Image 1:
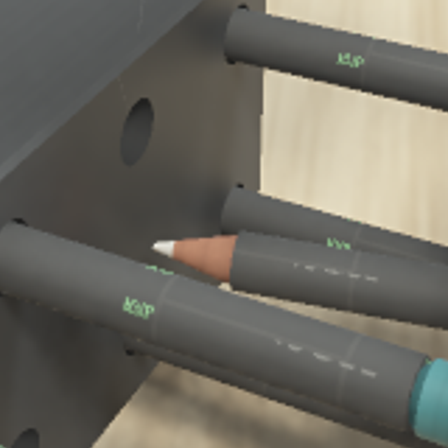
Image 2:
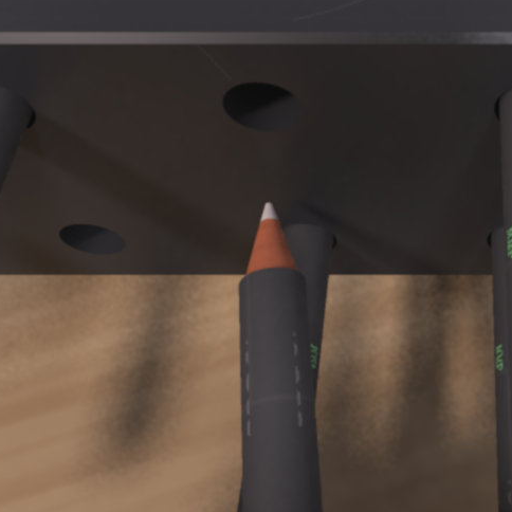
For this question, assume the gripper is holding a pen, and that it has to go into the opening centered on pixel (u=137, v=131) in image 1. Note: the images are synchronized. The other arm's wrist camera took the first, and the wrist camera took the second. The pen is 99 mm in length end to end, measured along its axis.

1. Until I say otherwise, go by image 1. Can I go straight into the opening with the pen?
Not yet. Swing the pen's rear end 7° down in the image and 8° towards the camera, pivoting on its leading end. Shift the pen 1.31 cm up in the image and 0.75 cm towards the camera. Then push it straight in.
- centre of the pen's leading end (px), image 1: [154, 246]
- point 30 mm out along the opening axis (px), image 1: [367, 194]
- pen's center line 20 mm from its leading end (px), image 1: [309, 273]
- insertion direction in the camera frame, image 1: [-0.86, -0.20, 0.46]
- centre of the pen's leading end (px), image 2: [268, 204]
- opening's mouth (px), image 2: [263, 107]
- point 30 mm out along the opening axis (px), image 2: [214, 375]
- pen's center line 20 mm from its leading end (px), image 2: [276, 359]
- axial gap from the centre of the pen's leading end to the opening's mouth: 0.33 cm
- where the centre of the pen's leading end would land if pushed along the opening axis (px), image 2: [272, 182]
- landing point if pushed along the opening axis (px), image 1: [131, 238]

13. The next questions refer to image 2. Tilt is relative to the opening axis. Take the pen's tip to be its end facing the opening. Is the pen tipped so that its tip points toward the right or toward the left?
Its tip points toward the left.

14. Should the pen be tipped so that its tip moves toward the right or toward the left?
Its tip should move toward the right.
